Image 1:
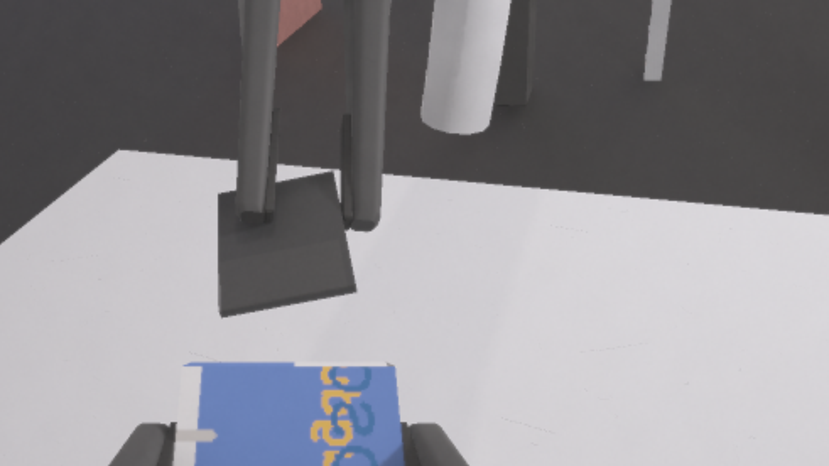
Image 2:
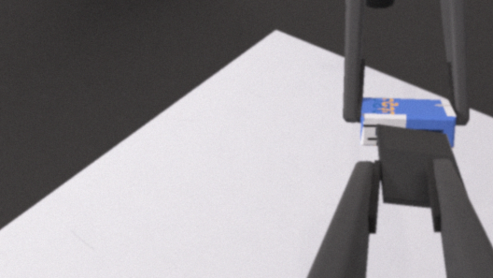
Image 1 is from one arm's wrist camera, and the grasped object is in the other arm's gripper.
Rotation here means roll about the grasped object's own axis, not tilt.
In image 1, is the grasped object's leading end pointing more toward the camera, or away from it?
toward
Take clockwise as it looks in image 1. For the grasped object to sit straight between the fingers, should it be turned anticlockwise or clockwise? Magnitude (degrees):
clockwise, 16 degrees
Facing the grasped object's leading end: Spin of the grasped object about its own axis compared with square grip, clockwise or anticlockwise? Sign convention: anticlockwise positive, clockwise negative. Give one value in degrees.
+16
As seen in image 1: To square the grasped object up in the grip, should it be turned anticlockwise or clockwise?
clockwise
